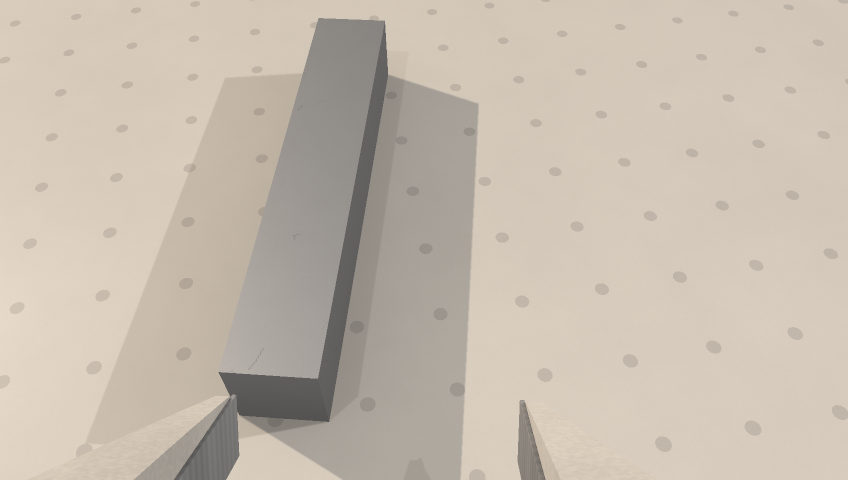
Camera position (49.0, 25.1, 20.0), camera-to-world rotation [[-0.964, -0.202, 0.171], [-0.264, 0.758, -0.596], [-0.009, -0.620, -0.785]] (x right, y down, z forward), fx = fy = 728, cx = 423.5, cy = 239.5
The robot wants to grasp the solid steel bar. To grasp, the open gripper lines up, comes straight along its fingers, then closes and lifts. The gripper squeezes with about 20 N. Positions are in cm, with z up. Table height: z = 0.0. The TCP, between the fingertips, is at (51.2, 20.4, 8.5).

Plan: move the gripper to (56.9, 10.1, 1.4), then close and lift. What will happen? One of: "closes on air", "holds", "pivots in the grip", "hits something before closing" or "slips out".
holds
